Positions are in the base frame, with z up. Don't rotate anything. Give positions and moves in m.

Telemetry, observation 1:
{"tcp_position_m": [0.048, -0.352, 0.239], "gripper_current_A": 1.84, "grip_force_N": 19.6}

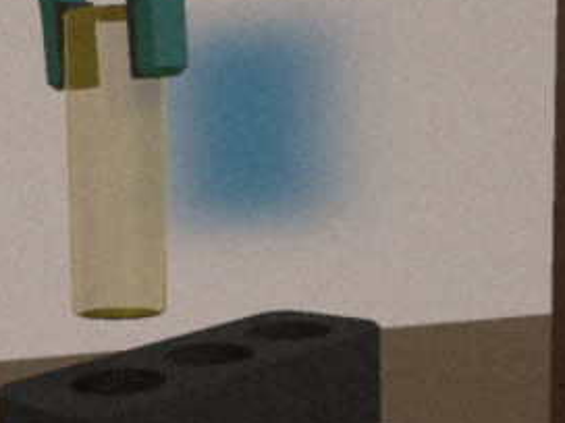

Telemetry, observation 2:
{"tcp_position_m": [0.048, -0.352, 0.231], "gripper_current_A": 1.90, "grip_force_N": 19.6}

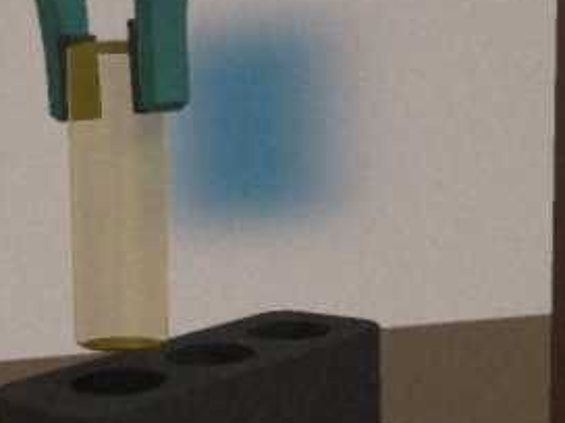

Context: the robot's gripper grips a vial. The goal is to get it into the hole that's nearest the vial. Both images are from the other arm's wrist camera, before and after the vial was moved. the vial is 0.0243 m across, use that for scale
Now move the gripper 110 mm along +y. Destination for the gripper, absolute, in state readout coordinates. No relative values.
[0.048, -0.242, 0.231]
